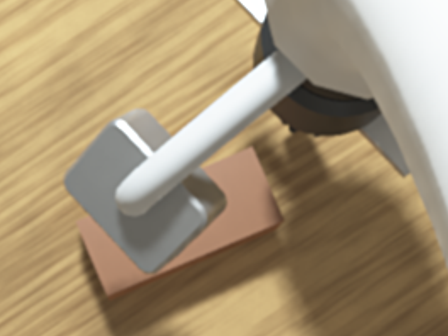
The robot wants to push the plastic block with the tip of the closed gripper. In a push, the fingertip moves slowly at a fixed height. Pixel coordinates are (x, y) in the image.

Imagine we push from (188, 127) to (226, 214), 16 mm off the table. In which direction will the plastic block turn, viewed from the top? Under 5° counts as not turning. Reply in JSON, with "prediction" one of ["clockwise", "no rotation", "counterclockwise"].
{"prediction": "clockwise"}
